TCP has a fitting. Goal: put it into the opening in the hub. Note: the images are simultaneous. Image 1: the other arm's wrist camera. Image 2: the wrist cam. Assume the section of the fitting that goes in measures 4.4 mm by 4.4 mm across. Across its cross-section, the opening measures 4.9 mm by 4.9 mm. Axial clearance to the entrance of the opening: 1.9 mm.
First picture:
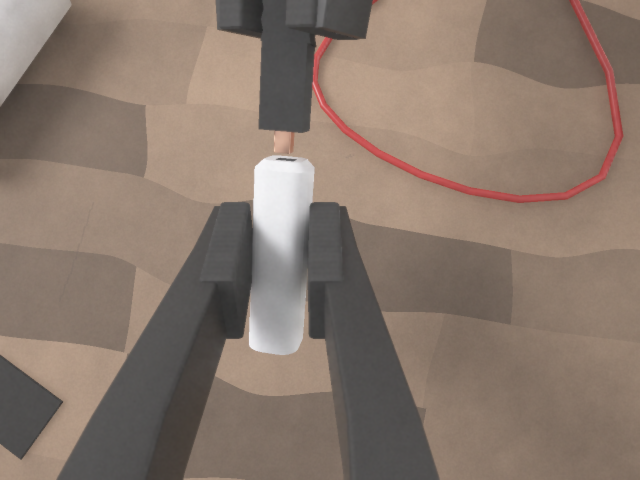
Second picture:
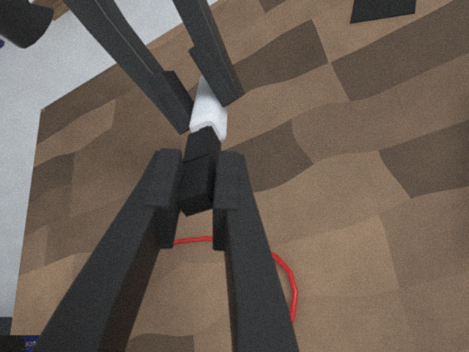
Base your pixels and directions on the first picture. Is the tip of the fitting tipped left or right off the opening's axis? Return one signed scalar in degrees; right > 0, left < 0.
0
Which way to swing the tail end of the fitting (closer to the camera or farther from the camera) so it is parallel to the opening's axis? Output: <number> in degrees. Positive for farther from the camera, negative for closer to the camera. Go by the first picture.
0
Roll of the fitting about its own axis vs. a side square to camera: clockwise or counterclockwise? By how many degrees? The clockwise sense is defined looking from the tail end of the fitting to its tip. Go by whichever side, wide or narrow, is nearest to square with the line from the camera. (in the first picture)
Can't tell exactly from this view: probably between 30 degrees clockwise and 2 degrees clockwise. A closer look or another angle would help.
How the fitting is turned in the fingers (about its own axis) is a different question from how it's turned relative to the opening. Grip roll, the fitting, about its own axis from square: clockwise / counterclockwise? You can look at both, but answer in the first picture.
Counterclockwise
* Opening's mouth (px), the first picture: [286, 159]
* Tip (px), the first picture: [283, 152]
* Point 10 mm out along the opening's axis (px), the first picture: [288, 120]
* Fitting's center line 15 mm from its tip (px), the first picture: [286, 92]
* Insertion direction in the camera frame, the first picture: [-0.07, 0.96, 0.28]
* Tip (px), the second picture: [205, 131]
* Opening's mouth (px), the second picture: [205, 131]
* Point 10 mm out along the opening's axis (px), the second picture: [204, 143]
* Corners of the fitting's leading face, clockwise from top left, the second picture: [199, 129], [208, 126], [212, 134], [203, 137]
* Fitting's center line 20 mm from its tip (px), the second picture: [202, 157]
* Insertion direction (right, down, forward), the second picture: [0.01, -0.62, 0.78]
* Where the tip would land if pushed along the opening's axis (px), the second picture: [206, 129]
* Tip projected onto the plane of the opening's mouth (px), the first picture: [283, 159]
